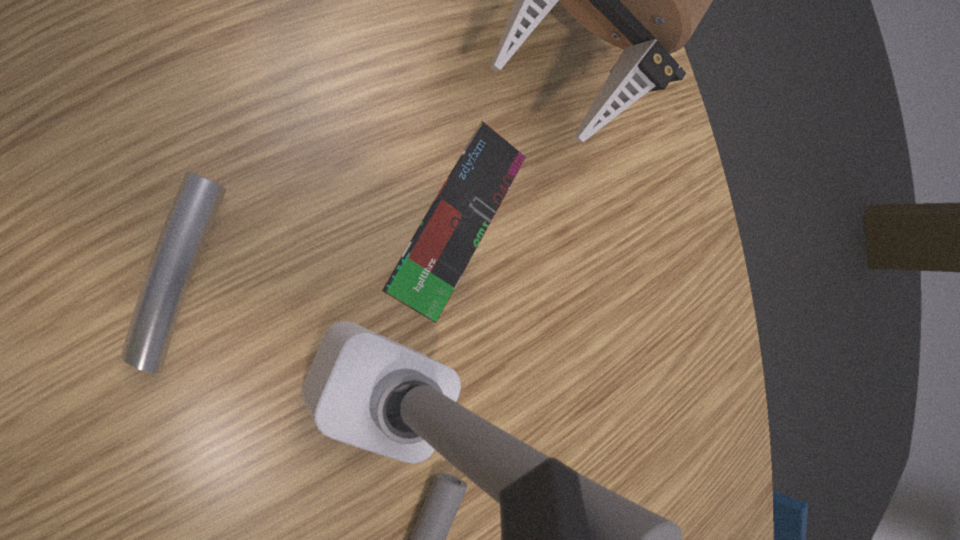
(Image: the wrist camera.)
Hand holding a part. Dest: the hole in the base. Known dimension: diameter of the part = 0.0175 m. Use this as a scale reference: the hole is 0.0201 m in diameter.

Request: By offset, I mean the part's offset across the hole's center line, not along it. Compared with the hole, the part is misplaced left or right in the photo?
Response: Right

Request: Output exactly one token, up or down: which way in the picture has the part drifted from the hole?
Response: up
